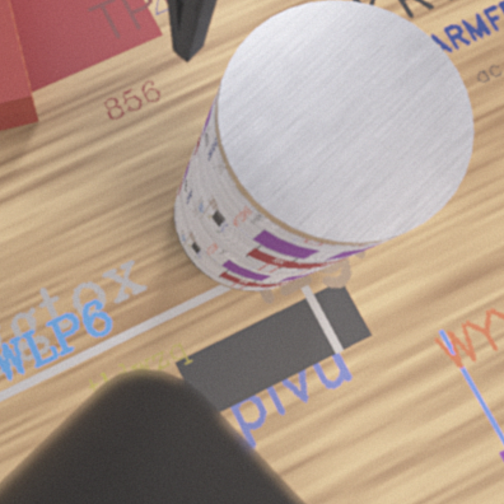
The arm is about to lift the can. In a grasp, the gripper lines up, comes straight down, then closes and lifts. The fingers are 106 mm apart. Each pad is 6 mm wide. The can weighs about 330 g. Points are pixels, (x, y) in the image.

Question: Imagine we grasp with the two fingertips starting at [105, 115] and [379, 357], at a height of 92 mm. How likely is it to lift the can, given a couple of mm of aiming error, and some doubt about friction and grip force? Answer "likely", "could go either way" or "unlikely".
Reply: unlikely
